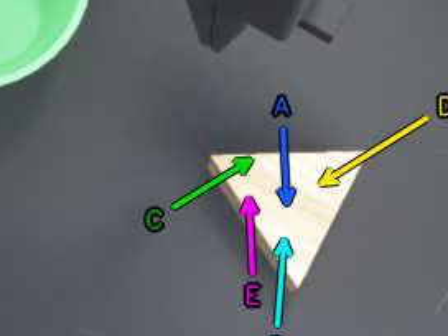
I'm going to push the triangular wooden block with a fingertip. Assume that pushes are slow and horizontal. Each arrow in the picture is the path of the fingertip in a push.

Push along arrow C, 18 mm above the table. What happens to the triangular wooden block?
It slides, and turns clockwise by about 30° (seen from above).
